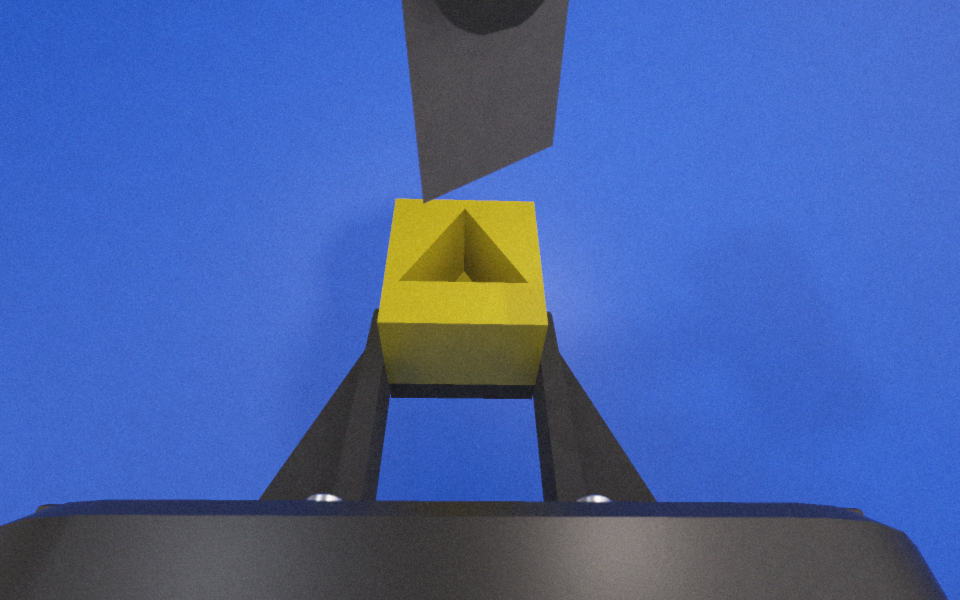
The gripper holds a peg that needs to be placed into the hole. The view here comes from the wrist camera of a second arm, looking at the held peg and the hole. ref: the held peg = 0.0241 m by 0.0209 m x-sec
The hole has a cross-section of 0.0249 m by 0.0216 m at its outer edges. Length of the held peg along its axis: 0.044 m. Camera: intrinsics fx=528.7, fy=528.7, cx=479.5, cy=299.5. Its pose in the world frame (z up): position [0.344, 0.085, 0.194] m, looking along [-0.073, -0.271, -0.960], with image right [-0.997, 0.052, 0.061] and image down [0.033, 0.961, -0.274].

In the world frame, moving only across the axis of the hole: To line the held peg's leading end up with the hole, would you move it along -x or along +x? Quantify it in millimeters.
-x, 0.5 mm

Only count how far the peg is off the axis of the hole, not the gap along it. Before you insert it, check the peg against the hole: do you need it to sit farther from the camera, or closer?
Farther

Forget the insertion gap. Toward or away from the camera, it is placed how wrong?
Too much toward the camera

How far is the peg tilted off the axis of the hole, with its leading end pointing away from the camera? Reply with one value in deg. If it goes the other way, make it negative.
-1

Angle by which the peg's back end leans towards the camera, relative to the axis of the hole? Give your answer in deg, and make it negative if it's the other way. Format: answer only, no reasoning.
-1

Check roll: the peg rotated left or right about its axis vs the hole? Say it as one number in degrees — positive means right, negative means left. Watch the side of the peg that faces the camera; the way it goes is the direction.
36

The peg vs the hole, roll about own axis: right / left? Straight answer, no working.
Right

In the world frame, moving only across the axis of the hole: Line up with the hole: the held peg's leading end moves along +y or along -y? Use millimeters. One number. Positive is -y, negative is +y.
4.1

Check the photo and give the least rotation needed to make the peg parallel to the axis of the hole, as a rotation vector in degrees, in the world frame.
[-1, -2, -1]

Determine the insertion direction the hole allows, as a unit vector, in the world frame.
[0.00, 0.41, -0.91]

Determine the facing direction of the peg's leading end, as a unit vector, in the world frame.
[-0.04, 0.43, -0.90]

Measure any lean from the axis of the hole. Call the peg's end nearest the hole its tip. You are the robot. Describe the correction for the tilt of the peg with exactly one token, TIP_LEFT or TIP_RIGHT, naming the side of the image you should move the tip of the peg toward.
TIP_LEFT

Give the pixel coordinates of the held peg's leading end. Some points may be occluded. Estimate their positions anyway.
x=464, y=151

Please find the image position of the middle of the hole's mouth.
x=464, y=255

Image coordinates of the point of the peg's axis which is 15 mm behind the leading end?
x=461, y=54

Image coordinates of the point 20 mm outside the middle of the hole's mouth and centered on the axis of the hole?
x=465, y=172

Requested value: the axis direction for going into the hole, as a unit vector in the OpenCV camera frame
[-0.03, 0.64, 0.76]

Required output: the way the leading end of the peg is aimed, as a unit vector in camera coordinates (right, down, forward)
[0.01, 0.66, 0.75]

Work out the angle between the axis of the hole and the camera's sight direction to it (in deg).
45°

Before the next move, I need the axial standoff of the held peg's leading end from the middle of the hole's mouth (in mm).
27.2 mm
